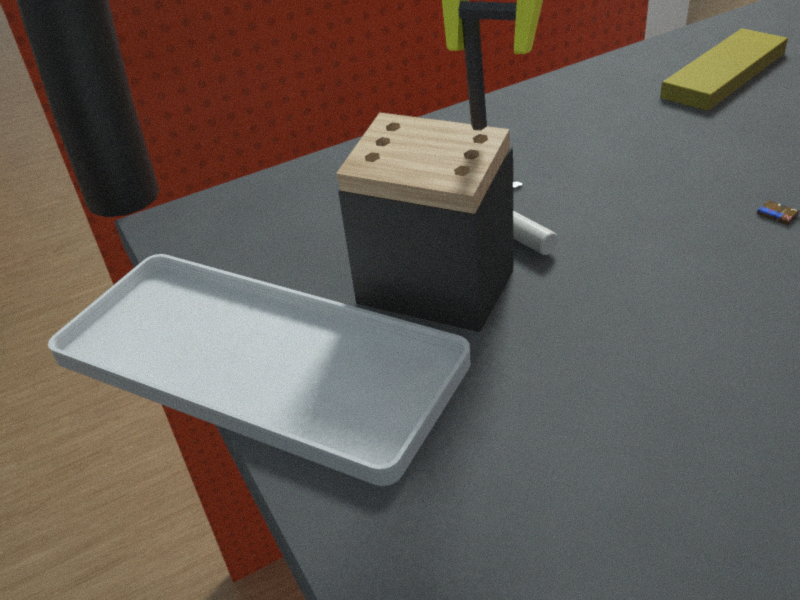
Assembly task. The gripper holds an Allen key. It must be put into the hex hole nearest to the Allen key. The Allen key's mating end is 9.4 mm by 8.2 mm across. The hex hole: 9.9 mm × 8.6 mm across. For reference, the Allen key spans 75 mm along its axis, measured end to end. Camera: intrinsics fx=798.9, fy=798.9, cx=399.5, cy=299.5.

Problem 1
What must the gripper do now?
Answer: Turn the Allen key 5 degrees clockwise, as seen from its back end. Then push it straight in.

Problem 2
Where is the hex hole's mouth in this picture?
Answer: (480, 138)

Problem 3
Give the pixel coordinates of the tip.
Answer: (479, 126)

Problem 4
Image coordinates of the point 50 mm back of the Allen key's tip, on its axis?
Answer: (472, 47)

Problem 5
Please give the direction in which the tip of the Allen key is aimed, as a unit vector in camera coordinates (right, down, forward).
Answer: [0.14, 0.68, 0.72]

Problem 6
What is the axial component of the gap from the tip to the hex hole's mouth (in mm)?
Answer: 8.4 mm

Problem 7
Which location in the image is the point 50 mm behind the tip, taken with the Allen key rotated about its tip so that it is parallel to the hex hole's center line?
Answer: (471, 47)

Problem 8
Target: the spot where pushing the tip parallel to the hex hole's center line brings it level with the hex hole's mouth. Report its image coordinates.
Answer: (480, 139)
